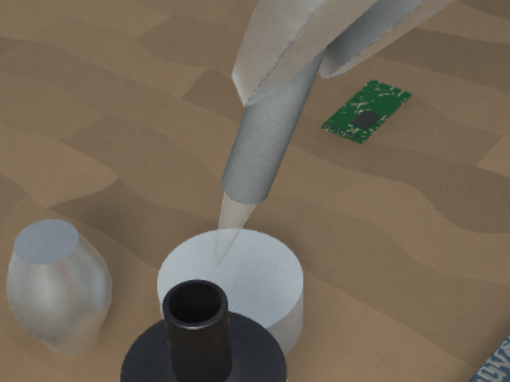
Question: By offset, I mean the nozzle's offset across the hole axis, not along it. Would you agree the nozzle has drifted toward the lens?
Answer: No
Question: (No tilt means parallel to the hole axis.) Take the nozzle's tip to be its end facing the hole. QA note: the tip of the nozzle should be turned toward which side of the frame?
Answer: Right
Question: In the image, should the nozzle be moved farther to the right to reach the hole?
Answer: No
